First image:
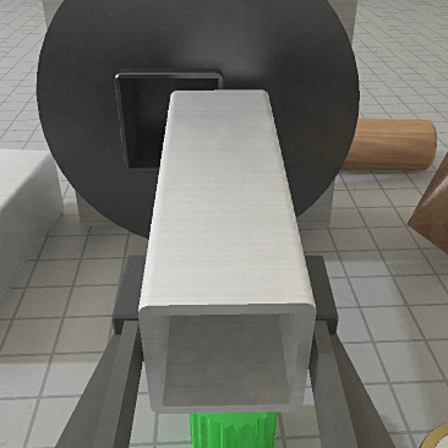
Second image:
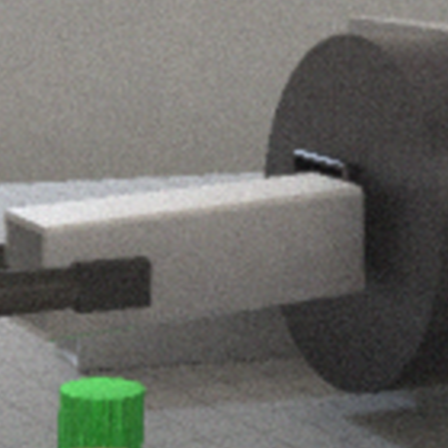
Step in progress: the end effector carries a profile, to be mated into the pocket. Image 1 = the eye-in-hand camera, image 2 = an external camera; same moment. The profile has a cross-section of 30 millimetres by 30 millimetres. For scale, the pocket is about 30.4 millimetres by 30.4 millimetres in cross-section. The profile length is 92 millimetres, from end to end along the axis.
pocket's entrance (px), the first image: (171,125)
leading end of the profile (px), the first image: (219,135)
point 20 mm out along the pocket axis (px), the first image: (165,151)
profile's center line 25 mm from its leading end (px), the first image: (221,175)
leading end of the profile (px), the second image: (336,231)
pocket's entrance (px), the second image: (315,213)
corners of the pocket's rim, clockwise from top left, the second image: (293,154), (343,169), (338,274), (289,254)
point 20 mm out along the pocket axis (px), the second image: (254,216)
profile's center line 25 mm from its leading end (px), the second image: (258,242)
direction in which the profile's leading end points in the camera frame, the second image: [0.83, -0.08, 0.55]
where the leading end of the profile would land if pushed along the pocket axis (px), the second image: (341,231)
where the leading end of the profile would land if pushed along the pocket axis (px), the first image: (219,133)
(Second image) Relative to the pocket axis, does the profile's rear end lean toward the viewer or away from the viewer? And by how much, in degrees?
1 degree toward
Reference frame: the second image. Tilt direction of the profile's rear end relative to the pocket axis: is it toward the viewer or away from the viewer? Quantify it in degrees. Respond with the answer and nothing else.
1 degree toward
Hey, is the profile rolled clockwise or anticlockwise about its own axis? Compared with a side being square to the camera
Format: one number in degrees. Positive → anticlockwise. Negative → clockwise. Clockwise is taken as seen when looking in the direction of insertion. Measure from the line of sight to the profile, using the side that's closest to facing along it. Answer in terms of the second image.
-14
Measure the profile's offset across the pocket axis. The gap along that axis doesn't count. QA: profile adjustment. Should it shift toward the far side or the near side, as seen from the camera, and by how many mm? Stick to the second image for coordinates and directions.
Far side, 14.7 mm
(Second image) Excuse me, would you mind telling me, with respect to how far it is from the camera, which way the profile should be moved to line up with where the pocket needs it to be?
Farther from the camera
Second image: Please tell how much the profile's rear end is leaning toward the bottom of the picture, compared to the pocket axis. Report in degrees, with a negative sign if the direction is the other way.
+4
